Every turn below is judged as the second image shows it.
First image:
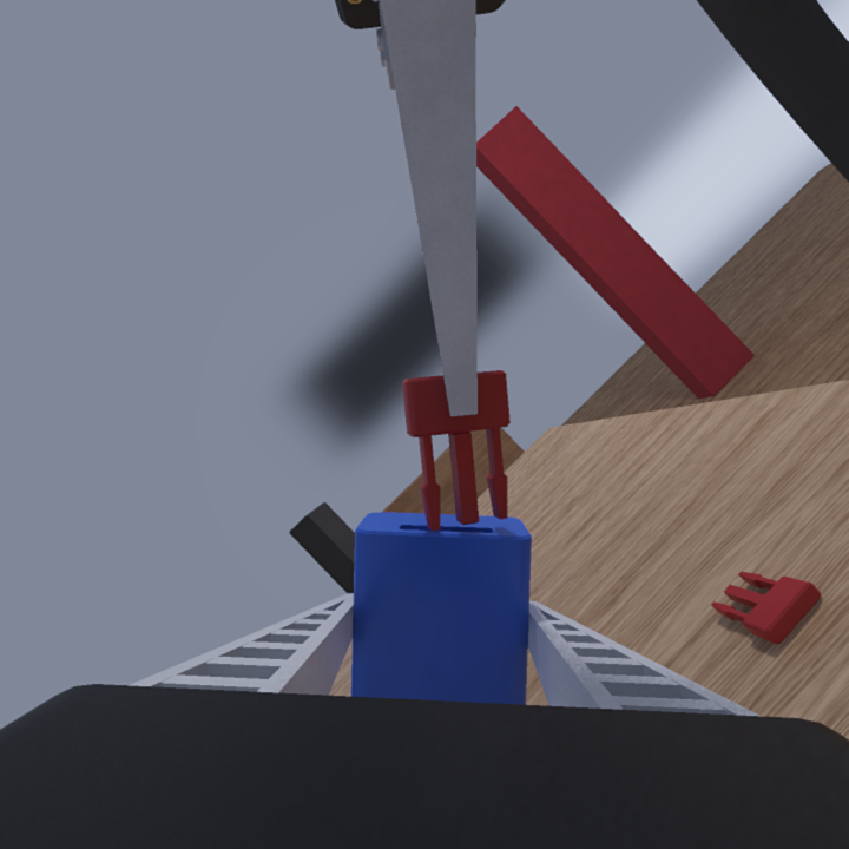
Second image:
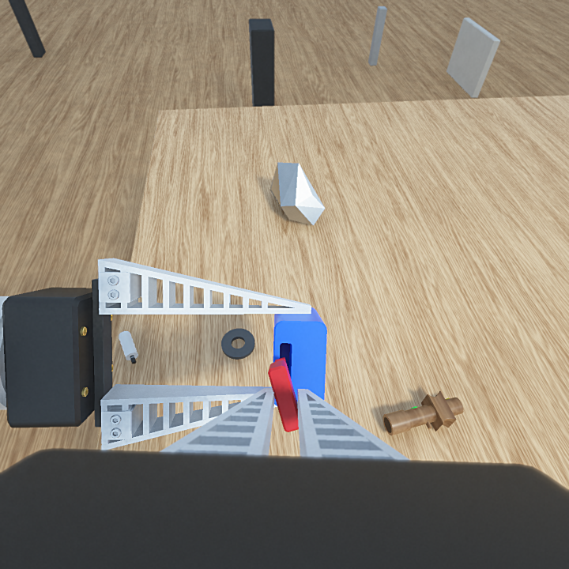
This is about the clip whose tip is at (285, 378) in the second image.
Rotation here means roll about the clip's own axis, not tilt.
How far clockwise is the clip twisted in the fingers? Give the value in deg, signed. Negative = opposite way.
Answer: -18
